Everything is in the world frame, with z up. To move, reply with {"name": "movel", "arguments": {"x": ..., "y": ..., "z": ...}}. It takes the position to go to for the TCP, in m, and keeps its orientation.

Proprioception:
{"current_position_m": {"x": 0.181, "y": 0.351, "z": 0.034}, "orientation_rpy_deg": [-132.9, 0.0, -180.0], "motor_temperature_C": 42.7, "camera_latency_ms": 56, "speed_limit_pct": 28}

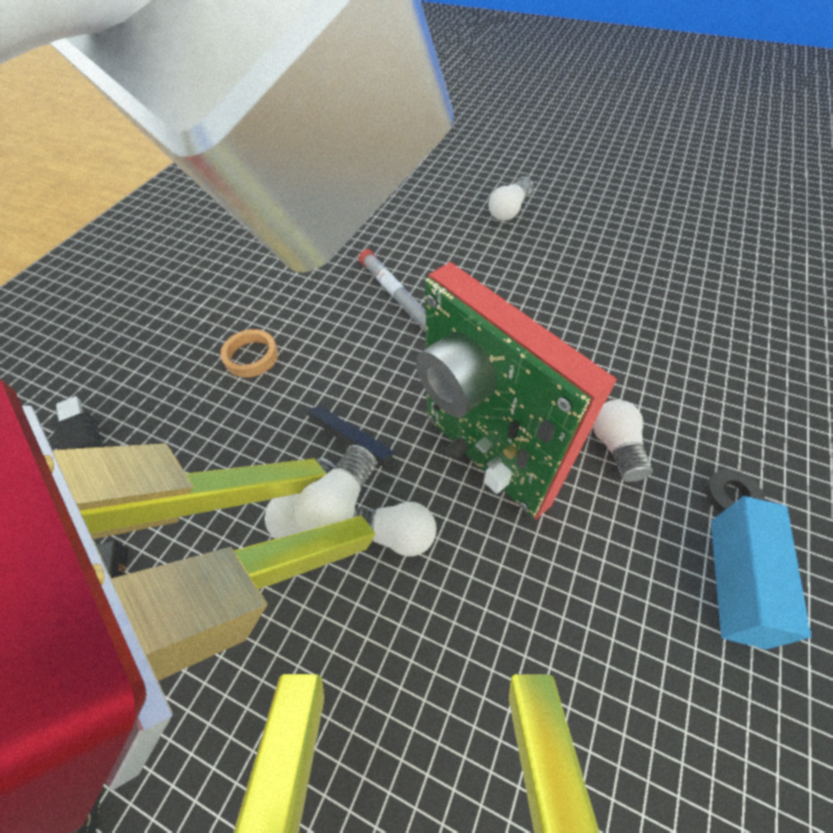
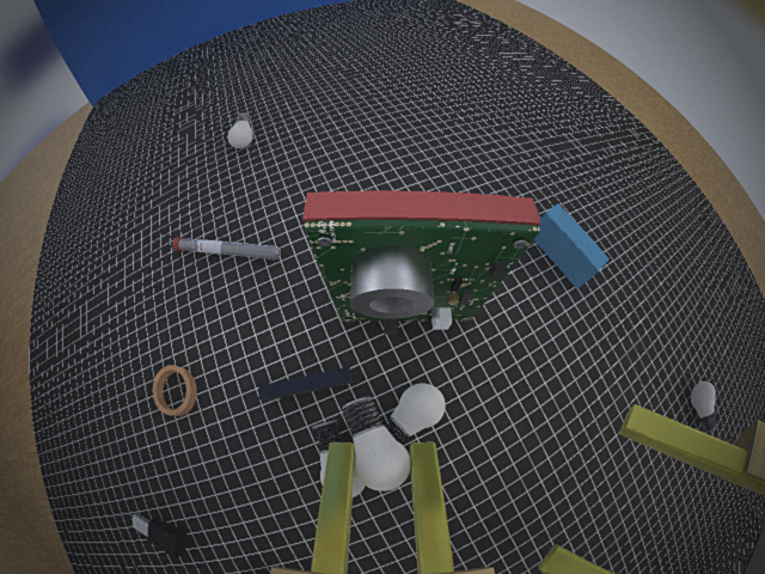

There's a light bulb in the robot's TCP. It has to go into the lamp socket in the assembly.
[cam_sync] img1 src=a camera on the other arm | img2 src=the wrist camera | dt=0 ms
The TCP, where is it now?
{"x": 0.181, "y": 0.351, "z": 0.034}

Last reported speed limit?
28%

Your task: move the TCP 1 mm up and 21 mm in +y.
{"name": "movel", "arguments": {"x": 0.181, "y": 0.372, "z": 0.035}}
